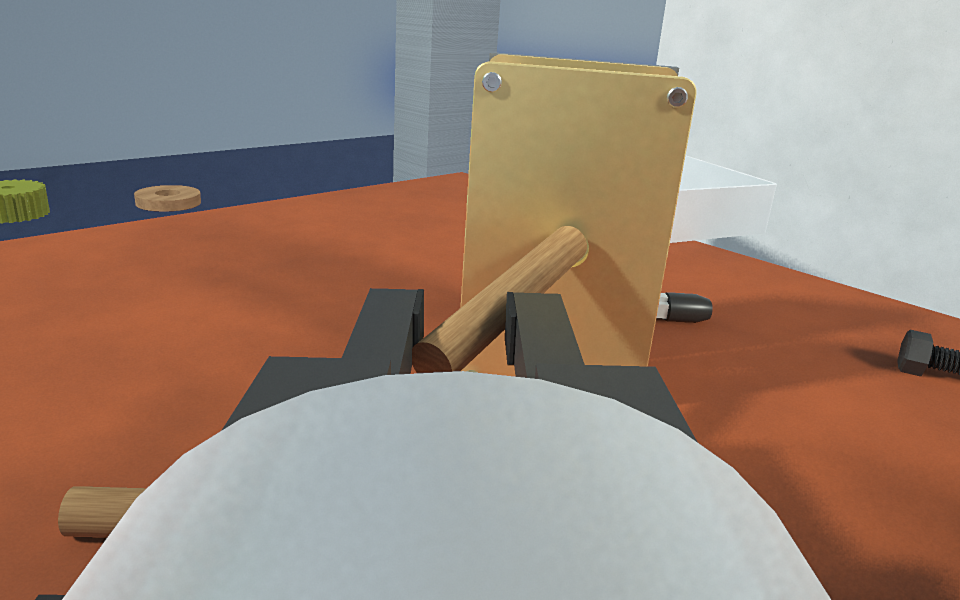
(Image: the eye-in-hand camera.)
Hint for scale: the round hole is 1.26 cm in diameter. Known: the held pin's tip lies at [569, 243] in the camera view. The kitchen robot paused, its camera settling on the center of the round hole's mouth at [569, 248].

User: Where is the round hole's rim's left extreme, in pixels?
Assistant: [549, 249]

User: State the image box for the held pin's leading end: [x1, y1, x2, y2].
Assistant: [553, 225, 586, 260]

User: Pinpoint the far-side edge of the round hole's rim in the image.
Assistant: [569, 267]

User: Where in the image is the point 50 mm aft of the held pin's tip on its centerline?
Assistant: [489, 313]

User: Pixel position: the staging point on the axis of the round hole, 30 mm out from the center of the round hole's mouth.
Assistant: [569, 282]

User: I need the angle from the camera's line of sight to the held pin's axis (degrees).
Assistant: 33 deg

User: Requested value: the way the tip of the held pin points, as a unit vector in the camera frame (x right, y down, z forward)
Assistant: [0.51, -0.42, 0.75]

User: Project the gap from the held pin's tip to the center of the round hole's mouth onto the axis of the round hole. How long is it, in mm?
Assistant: 2.7 mm

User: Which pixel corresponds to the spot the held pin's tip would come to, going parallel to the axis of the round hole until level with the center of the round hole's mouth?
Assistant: [569, 240]

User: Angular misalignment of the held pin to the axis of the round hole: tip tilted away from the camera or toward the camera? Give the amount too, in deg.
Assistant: toward, 6 deg

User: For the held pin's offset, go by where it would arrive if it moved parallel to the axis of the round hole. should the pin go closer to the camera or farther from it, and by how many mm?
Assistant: farther from the camera, 2.7 mm

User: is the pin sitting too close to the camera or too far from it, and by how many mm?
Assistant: too close to the camera, 2.7 mm

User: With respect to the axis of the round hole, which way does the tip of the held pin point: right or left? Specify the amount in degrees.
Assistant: right, 25 deg

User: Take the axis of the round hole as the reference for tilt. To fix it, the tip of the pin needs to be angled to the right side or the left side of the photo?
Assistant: It needs to be angled to the left side.
